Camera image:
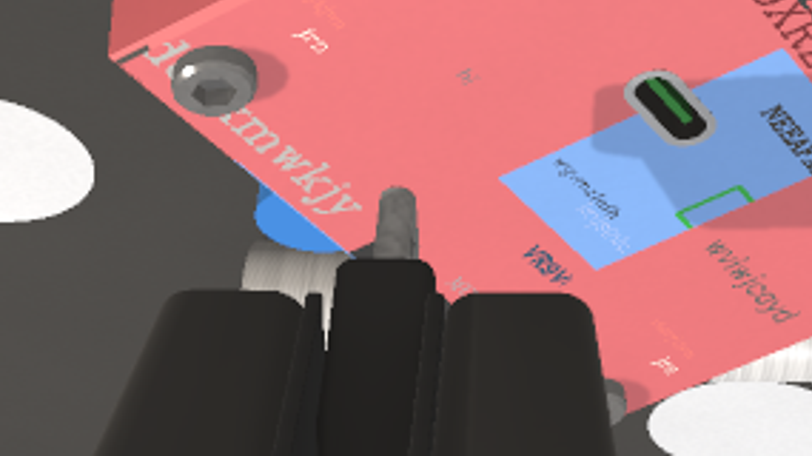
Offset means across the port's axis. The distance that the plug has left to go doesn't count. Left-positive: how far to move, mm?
-21.0 mm
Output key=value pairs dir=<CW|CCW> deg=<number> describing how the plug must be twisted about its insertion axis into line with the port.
dir=CCW deg=30.0
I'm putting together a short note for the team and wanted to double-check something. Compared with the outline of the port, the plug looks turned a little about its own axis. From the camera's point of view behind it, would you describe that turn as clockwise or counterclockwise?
Clockwise
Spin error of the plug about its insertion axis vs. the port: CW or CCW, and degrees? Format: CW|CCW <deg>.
CW 30.0
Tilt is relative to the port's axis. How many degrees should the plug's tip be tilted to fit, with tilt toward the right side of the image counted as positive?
-8.2°
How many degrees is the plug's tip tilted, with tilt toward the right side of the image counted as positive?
8.2°
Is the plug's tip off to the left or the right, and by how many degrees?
The right, 8.2°
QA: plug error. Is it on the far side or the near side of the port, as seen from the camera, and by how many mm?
Near side, 6.4 mm
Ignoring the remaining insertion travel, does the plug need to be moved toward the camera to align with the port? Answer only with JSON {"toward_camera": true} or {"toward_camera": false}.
{"toward_camera": false}
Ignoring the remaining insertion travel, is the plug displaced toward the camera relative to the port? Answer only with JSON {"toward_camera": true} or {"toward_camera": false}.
{"toward_camera": true}
